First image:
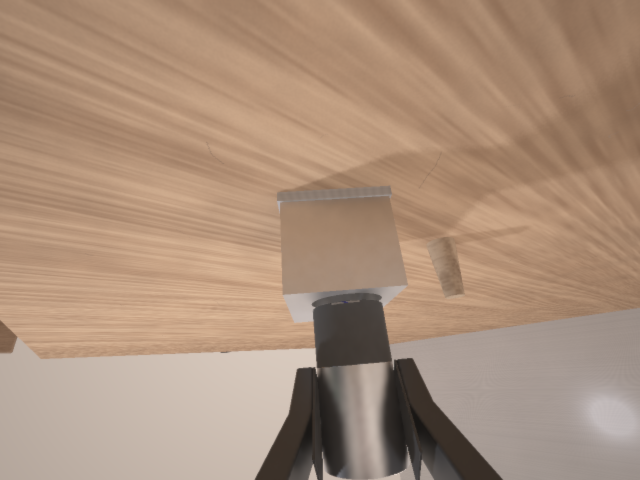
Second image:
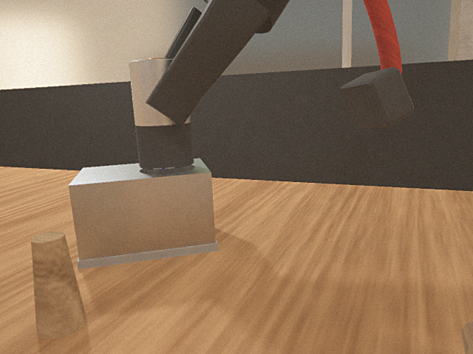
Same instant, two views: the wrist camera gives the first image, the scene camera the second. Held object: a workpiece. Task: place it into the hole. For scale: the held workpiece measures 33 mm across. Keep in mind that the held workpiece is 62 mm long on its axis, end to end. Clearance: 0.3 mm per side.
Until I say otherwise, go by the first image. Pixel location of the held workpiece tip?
(347, 307)

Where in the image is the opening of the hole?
(346, 301)

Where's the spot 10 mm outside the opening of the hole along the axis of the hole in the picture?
(349, 323)

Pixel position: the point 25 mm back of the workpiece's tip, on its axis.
(354, 364)

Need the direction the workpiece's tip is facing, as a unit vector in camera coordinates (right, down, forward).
[-0.08, -0.91, 0.41]

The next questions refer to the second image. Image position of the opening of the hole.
(167, 168)

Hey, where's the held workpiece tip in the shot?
(167, 164)

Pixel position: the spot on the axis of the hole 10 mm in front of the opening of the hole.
(166, 152)

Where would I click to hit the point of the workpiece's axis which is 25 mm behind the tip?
(163, 123)

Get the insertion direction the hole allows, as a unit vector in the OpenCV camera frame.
[0.05, 0.97, 0.22]

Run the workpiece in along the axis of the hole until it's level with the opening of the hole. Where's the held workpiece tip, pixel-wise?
(167, 168)

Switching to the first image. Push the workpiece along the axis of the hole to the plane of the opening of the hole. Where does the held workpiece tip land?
(346, 301)
